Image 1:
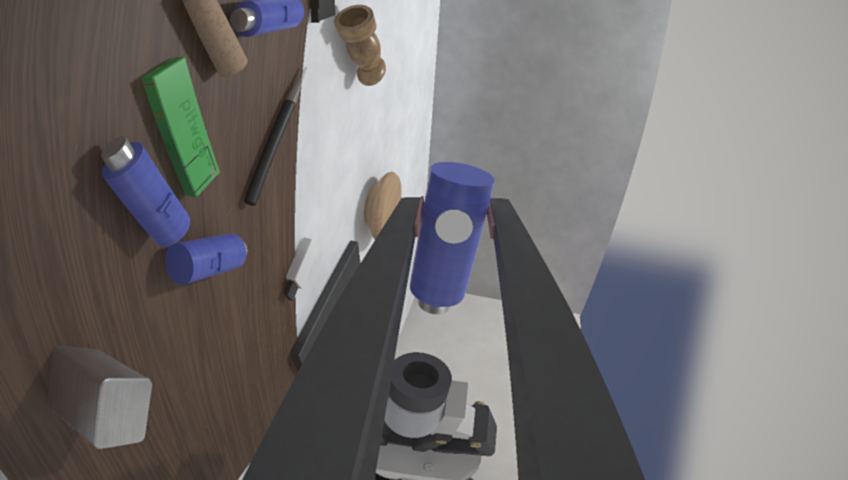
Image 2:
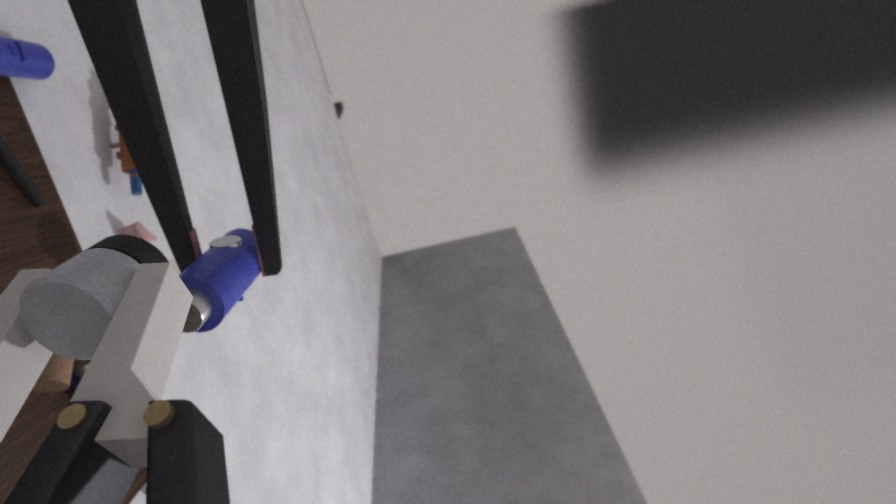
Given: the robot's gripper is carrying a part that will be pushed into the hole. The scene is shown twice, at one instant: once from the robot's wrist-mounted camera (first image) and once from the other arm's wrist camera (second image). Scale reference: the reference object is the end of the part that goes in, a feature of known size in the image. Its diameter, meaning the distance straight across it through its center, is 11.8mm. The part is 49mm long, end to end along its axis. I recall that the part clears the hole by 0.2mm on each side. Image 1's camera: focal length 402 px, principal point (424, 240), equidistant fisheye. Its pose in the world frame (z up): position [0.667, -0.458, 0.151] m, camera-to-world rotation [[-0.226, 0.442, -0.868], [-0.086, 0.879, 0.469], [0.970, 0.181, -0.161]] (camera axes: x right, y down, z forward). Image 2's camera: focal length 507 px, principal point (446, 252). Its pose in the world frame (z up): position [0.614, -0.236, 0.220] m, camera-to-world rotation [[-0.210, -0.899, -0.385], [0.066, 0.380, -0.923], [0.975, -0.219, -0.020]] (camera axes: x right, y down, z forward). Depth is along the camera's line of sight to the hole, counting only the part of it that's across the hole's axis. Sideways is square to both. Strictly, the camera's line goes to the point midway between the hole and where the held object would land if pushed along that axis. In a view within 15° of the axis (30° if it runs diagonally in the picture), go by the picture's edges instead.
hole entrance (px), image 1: (420, 374)
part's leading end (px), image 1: (433, 304)
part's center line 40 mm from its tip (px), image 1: (456, 200)
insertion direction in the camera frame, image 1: [-0.15, 0.86, 0.48]
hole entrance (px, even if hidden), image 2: (132, 272)
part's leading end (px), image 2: (182, 316)
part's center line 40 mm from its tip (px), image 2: (235, 261)
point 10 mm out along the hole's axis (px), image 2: (153, 257)
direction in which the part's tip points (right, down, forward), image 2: [-0.01, 0.39, -0.92]
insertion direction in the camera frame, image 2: [0.00, 0.39, -0.92]
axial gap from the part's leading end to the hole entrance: 14 mm
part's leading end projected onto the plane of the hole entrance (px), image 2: (158, 342)
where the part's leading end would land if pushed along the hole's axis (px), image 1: (427, 333)
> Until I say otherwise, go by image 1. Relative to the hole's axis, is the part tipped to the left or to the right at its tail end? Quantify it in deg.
right, 1°
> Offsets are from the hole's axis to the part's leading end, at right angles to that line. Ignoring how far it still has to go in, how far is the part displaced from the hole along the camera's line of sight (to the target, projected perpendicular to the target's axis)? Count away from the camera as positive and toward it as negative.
+21 mm
